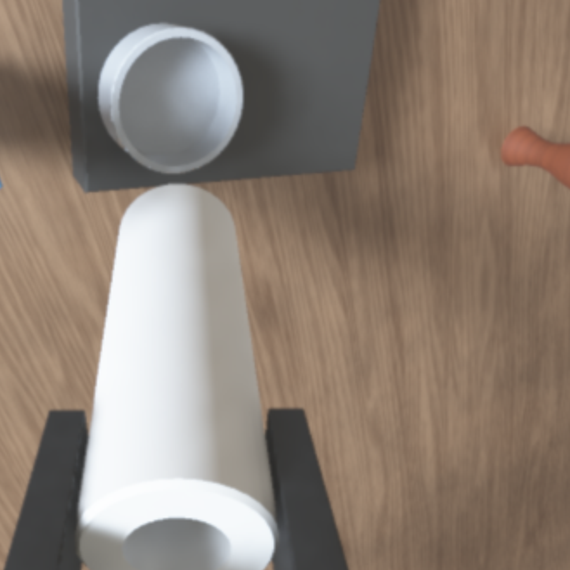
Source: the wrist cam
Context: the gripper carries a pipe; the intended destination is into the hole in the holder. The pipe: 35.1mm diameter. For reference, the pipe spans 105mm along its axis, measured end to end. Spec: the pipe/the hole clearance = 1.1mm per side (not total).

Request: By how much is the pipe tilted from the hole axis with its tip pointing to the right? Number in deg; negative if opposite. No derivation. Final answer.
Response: 19
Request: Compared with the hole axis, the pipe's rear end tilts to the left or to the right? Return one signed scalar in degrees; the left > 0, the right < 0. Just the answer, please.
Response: 19
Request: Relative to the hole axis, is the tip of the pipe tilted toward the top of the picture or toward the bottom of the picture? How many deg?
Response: Up, 8°
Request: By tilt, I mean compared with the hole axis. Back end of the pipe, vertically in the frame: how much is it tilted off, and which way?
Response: 8°, down
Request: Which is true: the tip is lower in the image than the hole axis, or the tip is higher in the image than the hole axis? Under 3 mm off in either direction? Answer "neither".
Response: Lower
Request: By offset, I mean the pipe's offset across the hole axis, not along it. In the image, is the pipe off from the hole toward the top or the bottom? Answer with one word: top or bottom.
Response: bottom
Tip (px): (177, 237)
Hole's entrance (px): (179, 104)
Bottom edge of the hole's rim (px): (179, 165)
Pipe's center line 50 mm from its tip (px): (177, 342)
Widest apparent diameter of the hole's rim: 130 px
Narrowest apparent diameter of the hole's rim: 116 px
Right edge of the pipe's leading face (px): (235, 239)
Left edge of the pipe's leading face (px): (119, 234)
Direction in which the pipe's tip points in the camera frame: [-0.01, -0.60, 0.80]
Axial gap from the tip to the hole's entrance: 14.5 mm
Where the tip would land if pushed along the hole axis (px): (162, 221)
